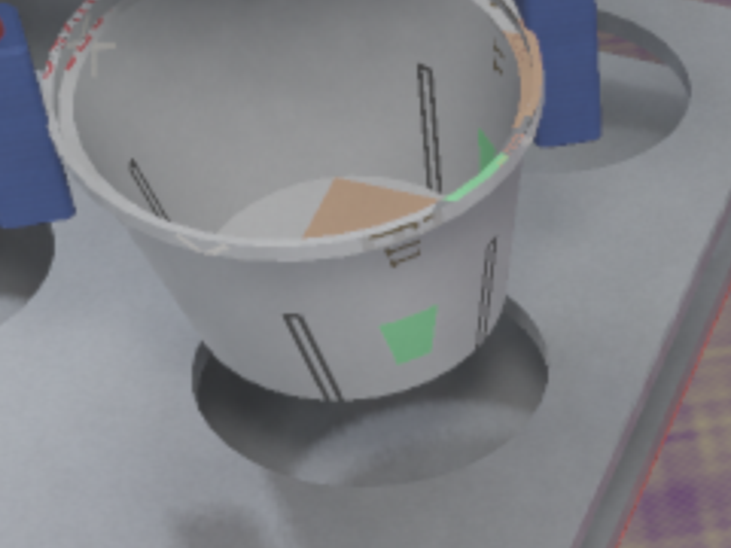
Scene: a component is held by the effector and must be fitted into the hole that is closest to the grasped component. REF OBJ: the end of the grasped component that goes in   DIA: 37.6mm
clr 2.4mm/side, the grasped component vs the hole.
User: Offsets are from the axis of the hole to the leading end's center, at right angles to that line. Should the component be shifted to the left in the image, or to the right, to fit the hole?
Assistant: It should be shifted to the right.

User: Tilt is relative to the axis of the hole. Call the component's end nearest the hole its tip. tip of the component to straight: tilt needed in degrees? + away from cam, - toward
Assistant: -5.9°

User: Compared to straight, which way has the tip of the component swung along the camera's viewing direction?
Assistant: Away from the camera

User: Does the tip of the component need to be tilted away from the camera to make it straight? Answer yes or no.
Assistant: no

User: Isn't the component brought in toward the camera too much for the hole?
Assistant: No

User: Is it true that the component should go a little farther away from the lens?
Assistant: No

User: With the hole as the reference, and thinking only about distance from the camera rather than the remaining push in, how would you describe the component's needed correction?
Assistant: Closer to the camera

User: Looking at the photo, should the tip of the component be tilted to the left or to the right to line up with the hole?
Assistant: To the left.
